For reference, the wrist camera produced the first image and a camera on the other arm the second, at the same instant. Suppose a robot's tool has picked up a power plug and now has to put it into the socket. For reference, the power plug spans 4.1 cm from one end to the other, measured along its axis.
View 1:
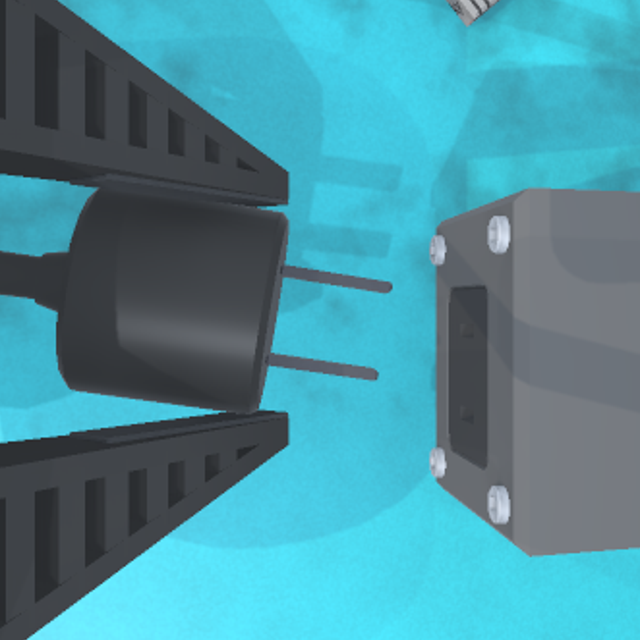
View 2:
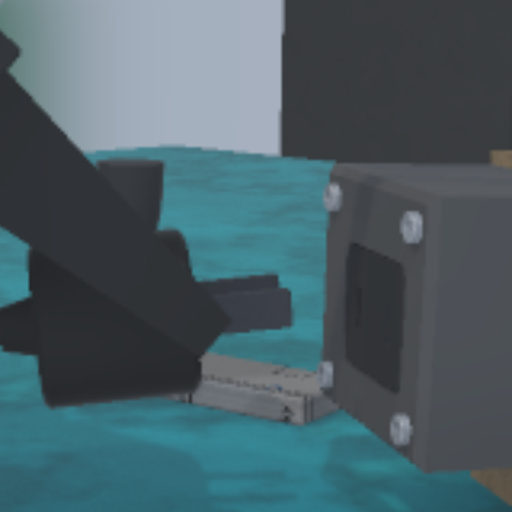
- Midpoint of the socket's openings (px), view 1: [466, 372]
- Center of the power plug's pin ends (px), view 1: [383, 331]
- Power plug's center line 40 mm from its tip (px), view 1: [97, 287]
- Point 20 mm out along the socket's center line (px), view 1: [334, 375]
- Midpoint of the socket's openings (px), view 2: [372, 316]
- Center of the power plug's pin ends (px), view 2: [285, 299]
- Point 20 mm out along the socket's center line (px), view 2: [256, 319]
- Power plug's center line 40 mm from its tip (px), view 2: [44, 325]
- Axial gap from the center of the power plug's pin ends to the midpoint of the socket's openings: 13.1 mm
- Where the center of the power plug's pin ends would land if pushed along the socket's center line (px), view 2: [359, 297]
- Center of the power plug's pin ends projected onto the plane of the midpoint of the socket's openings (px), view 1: [470, 330]
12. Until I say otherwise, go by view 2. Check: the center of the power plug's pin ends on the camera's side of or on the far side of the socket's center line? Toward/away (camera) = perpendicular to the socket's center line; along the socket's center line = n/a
Far side
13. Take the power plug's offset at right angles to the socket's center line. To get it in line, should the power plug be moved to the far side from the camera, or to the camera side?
To the camera side, 5.9 mm.
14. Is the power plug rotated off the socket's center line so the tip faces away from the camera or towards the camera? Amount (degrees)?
Towards, 10°
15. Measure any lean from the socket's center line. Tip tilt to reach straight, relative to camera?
10° away from the camera.
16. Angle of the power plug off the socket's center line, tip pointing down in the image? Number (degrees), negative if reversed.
-4
